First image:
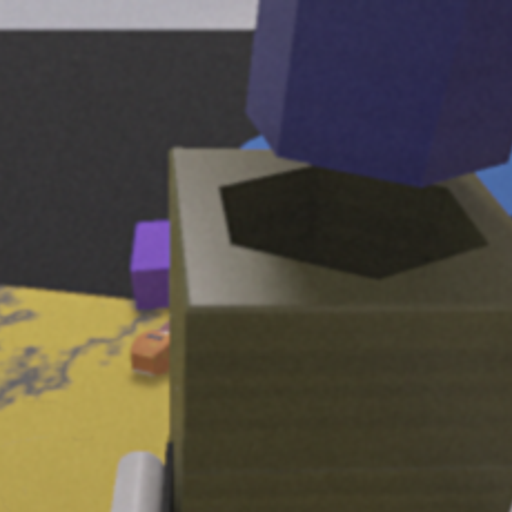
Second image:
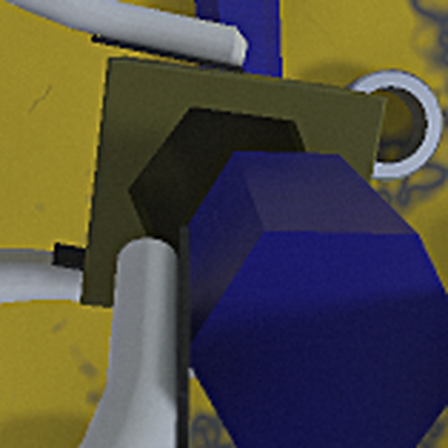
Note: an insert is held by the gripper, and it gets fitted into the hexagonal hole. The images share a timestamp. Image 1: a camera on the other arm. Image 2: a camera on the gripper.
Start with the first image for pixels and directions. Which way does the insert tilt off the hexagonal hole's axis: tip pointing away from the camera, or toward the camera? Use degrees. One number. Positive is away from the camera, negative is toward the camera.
-1
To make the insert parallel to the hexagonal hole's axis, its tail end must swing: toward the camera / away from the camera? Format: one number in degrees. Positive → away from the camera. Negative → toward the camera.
-1
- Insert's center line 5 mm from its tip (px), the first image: x=386, y=72
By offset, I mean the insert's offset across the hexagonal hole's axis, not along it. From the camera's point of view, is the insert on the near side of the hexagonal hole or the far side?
The far side.
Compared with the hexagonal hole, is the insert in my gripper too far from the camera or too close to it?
It's too far from the camera.
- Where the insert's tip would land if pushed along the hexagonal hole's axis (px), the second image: x=277, y=234
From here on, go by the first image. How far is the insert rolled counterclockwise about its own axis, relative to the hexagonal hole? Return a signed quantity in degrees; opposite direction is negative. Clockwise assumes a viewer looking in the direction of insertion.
6
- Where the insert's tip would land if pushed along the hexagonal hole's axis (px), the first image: x=364, y=186
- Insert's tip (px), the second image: x=281, y=241
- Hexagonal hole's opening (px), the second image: x=229, y=203
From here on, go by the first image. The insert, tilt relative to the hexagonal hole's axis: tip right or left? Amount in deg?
Left, 3°
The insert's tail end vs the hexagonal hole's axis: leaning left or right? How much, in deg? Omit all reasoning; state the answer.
Right, 3°
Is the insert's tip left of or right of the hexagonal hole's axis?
Right
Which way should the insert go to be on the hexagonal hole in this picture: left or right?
left
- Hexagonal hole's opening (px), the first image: x=346, y=214
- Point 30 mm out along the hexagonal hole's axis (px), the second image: x=245, y=250
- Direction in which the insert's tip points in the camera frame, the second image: [0.00, -0.33, 0.95]
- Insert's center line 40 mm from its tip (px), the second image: x=331, y=357
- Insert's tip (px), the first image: x=372, y=136
